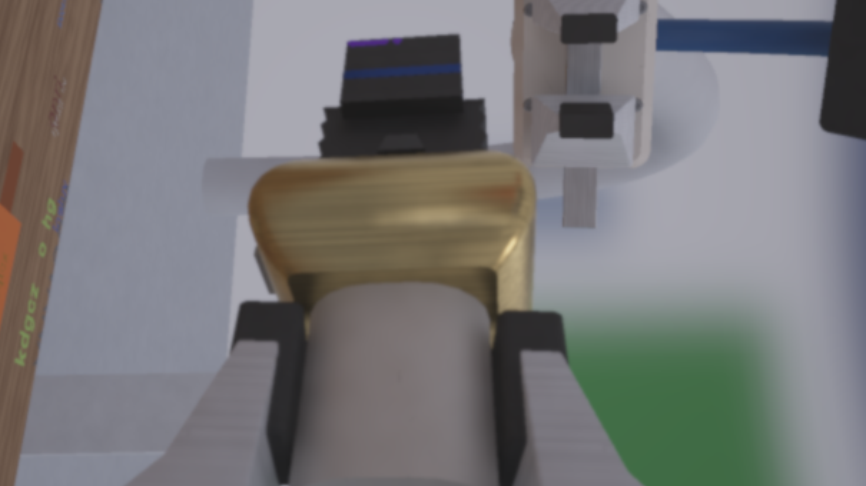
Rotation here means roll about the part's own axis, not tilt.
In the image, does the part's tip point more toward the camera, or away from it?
away

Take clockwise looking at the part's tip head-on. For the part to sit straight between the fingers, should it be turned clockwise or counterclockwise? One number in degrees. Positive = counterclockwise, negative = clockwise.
7
